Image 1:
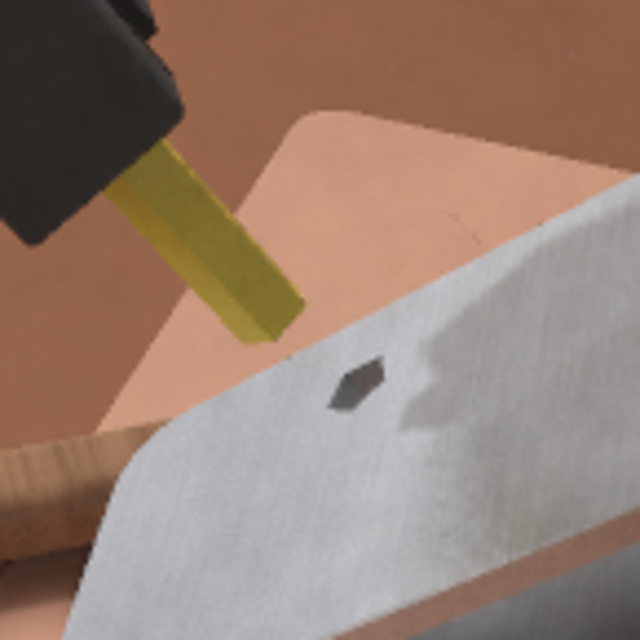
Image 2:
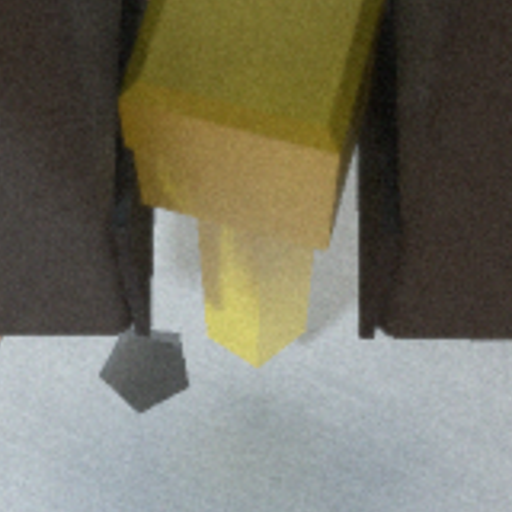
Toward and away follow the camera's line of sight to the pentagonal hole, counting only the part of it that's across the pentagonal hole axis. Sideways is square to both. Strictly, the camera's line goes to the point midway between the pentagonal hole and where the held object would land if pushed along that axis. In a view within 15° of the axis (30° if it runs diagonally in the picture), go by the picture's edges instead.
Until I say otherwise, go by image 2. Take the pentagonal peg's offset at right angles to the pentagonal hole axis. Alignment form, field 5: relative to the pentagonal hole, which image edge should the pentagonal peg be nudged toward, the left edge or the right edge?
Left edge

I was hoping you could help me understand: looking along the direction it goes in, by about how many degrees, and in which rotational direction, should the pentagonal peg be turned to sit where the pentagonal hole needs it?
10° clockwise

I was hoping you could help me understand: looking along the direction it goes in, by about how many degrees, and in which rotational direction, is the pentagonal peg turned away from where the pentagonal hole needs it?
10° counterclockwise
